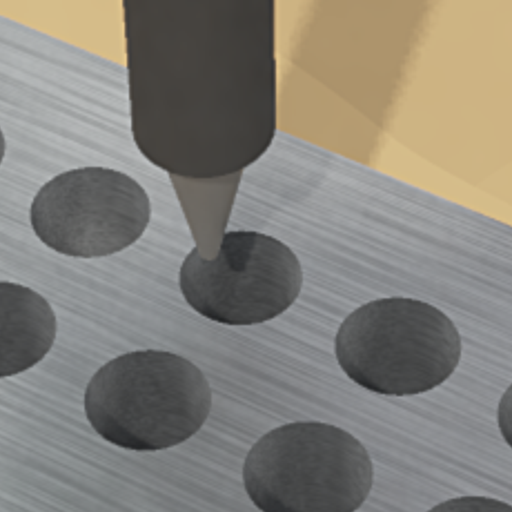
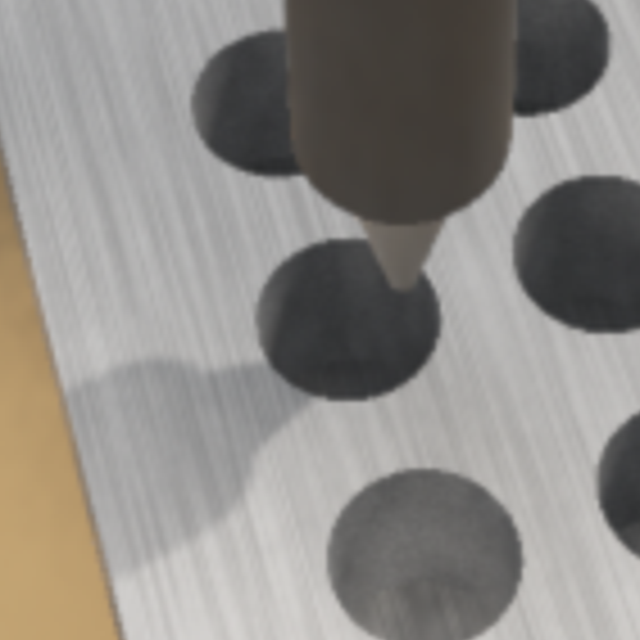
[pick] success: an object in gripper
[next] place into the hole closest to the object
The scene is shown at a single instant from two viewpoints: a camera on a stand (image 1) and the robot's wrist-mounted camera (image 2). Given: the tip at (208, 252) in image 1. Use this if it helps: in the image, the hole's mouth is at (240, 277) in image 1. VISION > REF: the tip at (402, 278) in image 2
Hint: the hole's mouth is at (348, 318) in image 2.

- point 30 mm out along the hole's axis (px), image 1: (236, 82)
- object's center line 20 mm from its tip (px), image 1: (203, 121)
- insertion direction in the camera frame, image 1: [0.04, 0.57, 0.82]
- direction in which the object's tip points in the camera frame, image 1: [0.04, 0.58, 0.82]
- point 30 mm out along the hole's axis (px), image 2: (339, 91)
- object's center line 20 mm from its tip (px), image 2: (401, 126)
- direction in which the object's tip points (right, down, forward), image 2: [0.02, 0.63, 0.78]
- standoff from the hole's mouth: 6.8 mm
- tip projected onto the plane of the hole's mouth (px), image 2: (403, 325)
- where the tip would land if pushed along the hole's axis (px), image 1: (210, 293)
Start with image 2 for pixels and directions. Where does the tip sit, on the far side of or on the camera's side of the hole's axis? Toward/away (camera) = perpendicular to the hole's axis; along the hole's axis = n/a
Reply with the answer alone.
camera's side
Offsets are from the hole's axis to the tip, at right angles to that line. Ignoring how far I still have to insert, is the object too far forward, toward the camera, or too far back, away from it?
It's too far forward.
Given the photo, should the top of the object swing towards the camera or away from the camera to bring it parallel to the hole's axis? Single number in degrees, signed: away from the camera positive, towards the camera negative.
0
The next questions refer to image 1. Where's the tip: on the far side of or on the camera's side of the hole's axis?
camera's side
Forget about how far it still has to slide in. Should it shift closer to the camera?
No
